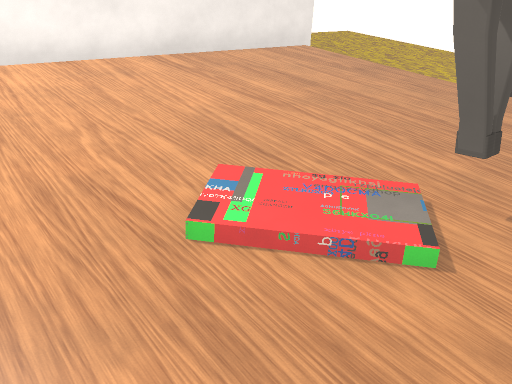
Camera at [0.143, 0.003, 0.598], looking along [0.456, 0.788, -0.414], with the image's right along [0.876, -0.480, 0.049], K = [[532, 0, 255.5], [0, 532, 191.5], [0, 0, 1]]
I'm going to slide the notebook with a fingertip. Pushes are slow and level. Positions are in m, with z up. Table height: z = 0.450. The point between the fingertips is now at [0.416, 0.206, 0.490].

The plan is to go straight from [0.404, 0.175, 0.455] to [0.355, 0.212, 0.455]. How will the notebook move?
It slides along with almost no turn.
